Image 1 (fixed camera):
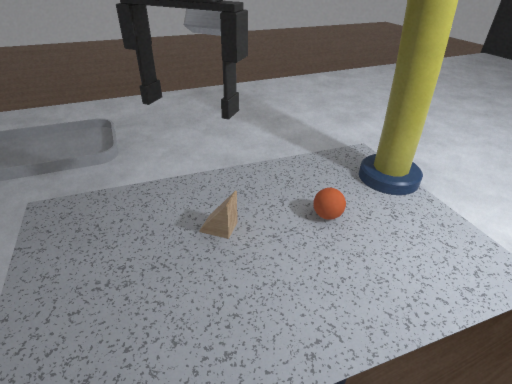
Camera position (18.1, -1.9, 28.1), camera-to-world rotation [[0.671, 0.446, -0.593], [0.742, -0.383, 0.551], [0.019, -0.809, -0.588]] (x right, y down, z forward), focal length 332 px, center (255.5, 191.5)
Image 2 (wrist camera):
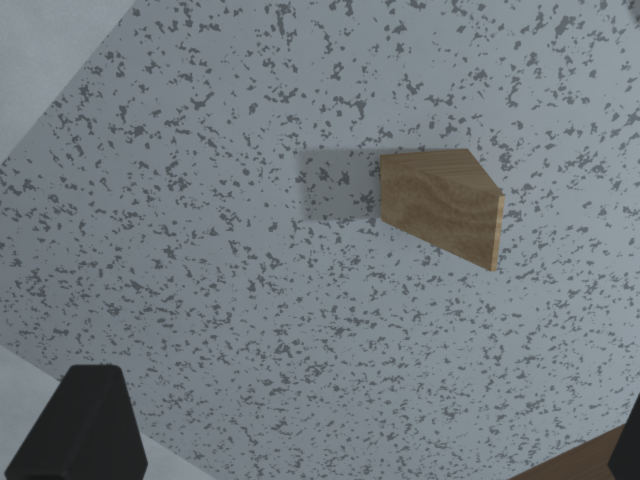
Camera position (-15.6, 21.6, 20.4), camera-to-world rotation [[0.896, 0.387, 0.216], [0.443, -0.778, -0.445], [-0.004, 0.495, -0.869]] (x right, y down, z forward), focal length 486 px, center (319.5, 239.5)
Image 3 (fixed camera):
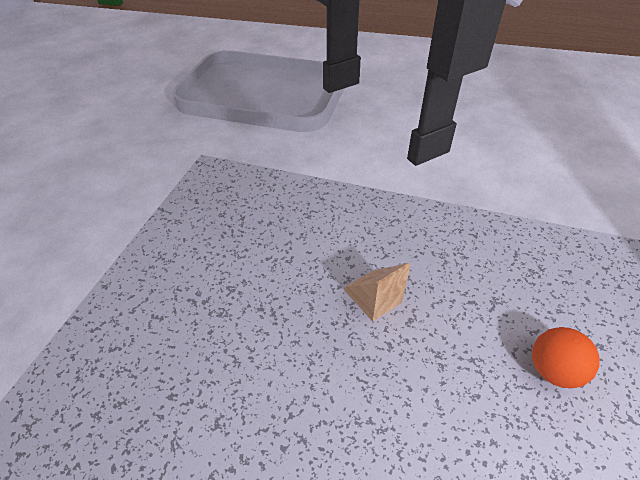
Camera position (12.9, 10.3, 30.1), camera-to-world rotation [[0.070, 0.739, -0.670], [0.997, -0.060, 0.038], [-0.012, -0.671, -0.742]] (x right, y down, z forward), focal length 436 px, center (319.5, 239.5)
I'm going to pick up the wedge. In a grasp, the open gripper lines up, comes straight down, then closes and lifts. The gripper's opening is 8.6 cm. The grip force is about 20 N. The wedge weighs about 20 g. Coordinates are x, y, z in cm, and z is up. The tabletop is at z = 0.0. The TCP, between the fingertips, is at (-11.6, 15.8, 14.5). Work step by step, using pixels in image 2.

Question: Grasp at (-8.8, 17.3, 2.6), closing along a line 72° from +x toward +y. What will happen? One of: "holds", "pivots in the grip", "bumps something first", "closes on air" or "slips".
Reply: Open fingertips: (350, 237) and (522, 85)
Their height above the table: 2.6 cm
Way in: clear.
The fingers overlap it by 1.6 cm from their tips.
They meet a corner or a slope.
That's too steep for friction to hold.
Answer: slips
